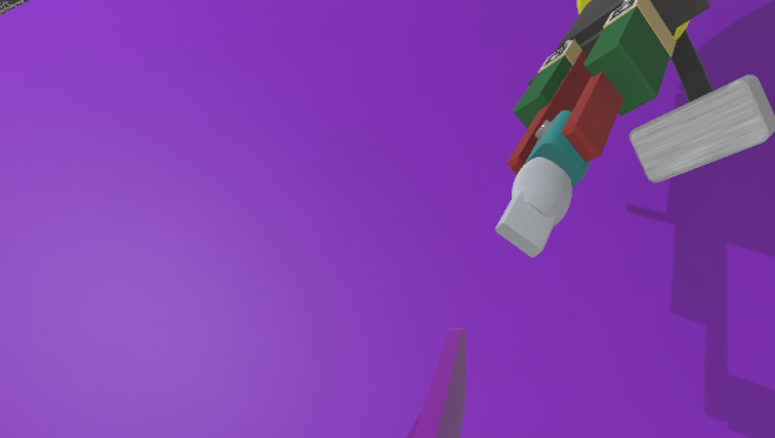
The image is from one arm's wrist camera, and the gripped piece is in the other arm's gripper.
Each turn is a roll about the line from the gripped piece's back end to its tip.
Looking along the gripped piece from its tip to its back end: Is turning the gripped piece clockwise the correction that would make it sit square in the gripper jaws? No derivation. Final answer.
yes
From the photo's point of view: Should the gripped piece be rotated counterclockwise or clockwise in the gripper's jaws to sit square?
clockwise
